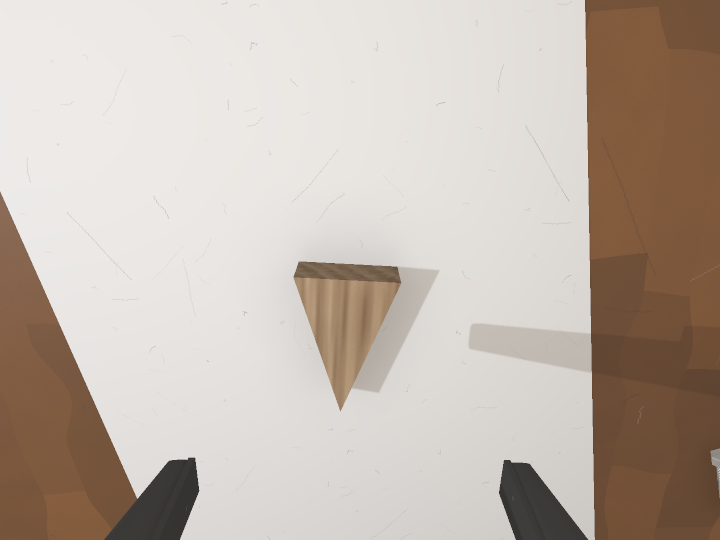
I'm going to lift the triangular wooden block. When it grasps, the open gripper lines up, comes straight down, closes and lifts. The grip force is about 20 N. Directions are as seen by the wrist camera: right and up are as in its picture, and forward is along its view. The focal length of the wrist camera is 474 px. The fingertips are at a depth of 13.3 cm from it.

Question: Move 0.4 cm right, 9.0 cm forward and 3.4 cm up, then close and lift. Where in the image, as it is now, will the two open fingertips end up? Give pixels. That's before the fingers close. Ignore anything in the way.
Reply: (271, 317) and (452, 320)

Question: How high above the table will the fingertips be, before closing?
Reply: 1.3 cm

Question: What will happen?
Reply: It's held firmly, and lifts cleanly.

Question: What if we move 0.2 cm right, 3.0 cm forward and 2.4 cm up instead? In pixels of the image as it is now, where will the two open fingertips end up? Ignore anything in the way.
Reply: (233, 365) and (480, 367)

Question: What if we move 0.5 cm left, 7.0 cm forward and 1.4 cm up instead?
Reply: (243, 370) and (441, 372)

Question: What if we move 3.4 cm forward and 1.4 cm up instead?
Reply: (230, 392) and (472, 395)

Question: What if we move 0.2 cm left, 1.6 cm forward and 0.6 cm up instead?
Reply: (209, 431) and (479, 433)
